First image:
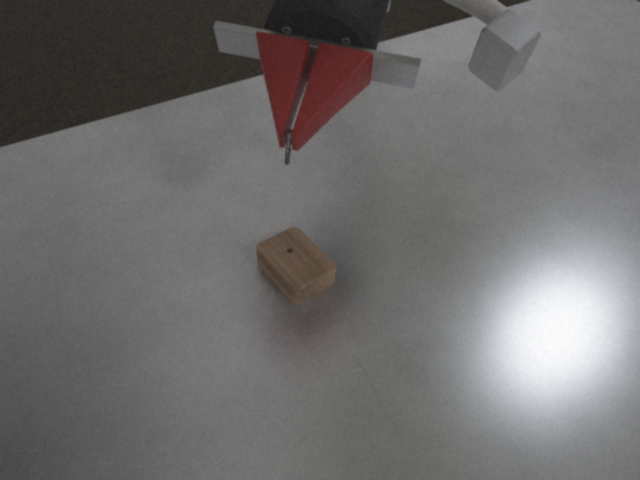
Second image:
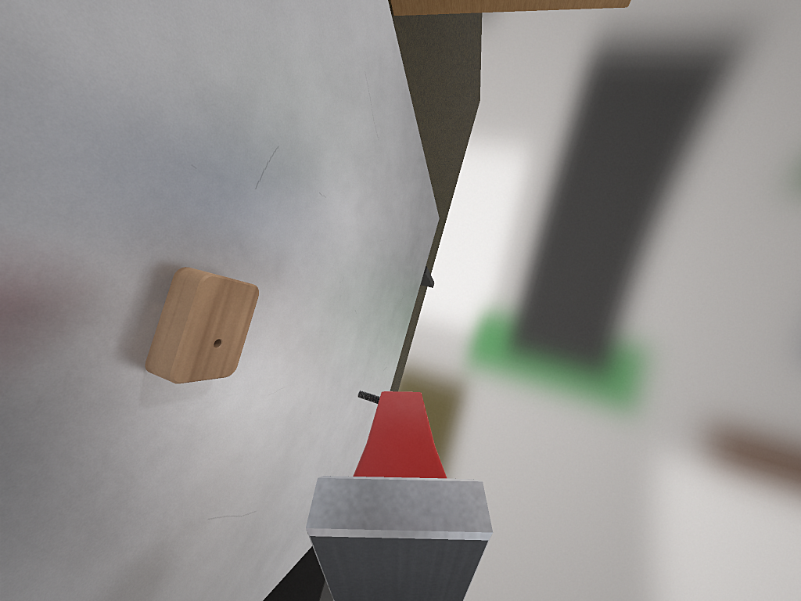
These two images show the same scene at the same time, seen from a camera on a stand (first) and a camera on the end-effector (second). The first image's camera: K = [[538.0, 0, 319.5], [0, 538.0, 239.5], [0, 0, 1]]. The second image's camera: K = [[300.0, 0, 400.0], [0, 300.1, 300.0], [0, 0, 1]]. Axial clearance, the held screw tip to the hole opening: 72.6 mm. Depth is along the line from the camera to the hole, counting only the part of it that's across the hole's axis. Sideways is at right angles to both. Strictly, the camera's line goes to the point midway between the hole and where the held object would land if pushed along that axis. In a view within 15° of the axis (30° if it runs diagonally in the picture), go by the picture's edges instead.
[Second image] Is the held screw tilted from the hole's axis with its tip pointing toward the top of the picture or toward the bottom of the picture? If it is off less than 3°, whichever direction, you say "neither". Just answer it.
neither
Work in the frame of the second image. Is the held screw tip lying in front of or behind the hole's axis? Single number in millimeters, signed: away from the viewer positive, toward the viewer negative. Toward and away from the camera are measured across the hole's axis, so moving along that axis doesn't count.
2
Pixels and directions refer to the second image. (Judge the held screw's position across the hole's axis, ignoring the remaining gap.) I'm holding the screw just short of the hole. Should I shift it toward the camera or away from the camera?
I should shift it toward the camera.
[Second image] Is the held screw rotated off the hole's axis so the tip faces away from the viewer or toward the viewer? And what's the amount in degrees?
away, 4°
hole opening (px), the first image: [289, 250]
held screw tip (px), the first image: [287, 163]
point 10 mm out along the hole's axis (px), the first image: [289, 239]
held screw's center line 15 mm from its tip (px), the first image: [288, 141]
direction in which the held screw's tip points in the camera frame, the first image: [-0.11, 0.69, 0.71]
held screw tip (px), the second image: [359, 393]
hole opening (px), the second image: [218, 343]
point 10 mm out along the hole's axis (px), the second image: [235, 349]
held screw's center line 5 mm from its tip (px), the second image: [370, 397]
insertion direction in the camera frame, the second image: [-0.93, -0.23, 0.28]
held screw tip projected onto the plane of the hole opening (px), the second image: [220, 344]
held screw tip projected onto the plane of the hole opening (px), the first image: [287, 251]
